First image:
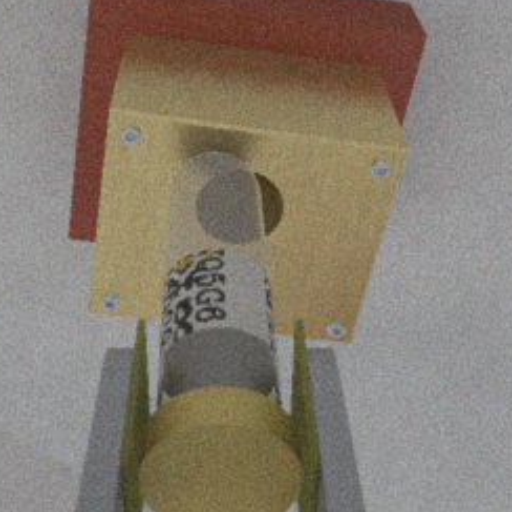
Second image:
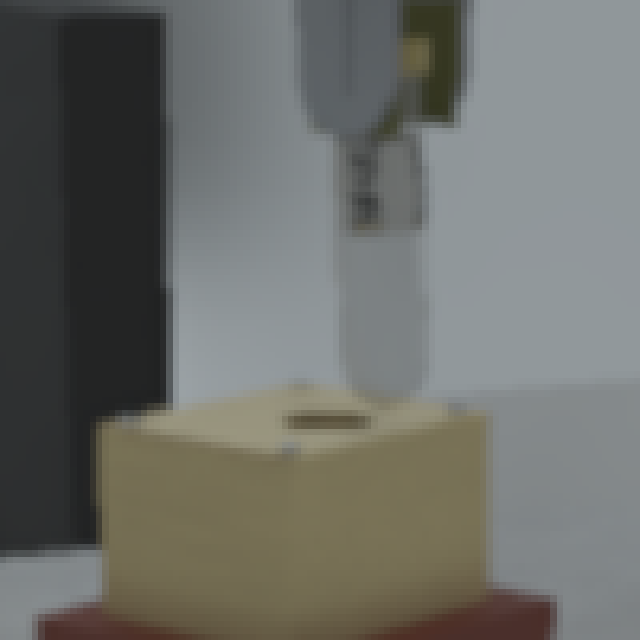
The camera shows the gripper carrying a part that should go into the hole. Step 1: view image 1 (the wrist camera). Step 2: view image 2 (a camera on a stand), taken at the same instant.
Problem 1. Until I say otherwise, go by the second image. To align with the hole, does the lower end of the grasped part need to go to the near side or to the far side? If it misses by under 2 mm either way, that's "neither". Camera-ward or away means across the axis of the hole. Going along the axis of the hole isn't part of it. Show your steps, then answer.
The second image: tip at (385, 404), hole at (327, 420)
The first image: tip at (214, 173), hole at (239, 208)
Let g be the gap along the axis, d the offset away from the second image's camera, and s the offset to the right in the second image
s ≈ 13.4 mm
In the second image it looks 3.6 mm out along the axis: 0.98 g + 0.2 d = 3.6
In the first image it looks -5.4 mm across the axis (right is positive): -0.87 d - 0.5 s = -5.4
Solving: g = 4.0 mm, d = -1.5 mm
Answer: neither

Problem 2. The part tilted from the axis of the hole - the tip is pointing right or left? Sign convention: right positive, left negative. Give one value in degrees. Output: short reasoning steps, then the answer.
Tip at (385, 404)
50 mm back along its center line: (379, 185)
If it were straight, that would be at (386, 185)
The difference has a component of 7.1 px left
At about 4.46 px/mm, that's 7.1 / 4.46 = 1.6 mm
Its rear end leans asin(1.6 / 50) = 2° that way, so its tip points right
Answer: 2
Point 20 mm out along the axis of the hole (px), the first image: (241, 259)
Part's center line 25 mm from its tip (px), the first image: (215, 241)
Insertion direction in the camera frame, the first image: [0.00, -0.46, 0.89]
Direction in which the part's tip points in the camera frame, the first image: [-0.02, -0.49, 0.87]
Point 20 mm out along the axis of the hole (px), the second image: (327, 334)
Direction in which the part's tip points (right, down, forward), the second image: [0.04, 0.96, 0.27]
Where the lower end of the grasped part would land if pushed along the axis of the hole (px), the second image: (385, 421)
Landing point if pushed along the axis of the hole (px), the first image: (214, 164)

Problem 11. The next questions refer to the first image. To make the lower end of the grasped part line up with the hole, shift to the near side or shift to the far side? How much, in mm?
Far side, 12.2 mm

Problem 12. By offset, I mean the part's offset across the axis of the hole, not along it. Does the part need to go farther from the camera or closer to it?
Farther from the camera, by 12.2 mm.
